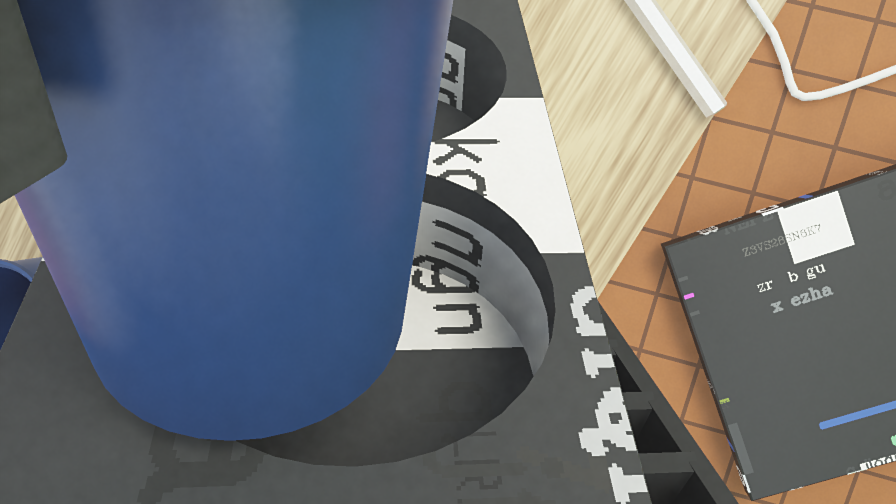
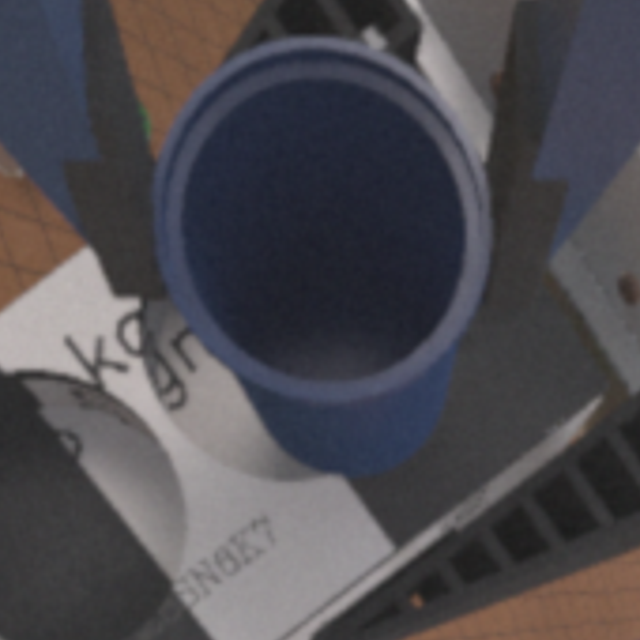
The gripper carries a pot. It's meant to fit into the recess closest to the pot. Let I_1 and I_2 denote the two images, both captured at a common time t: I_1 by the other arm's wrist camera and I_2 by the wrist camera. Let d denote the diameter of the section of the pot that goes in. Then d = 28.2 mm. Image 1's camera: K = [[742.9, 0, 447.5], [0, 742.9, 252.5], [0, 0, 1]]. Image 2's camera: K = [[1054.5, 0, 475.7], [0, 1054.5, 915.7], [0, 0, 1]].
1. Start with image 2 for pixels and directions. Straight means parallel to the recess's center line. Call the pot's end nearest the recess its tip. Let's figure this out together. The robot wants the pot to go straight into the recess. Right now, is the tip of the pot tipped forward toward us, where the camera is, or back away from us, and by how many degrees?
Forward toward us, 2 degrees.

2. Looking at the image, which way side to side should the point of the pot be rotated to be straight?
Left

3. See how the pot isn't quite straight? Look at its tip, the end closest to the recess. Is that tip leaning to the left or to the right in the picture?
Right

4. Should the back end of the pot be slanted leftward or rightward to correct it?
It should be slanted rightward.

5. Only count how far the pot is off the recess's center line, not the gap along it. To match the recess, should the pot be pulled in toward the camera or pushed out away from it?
Pushed out

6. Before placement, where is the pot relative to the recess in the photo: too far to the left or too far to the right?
It's too far to the right.

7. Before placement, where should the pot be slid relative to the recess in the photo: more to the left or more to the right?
It should be slid more to the left.

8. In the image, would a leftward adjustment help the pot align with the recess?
Yes
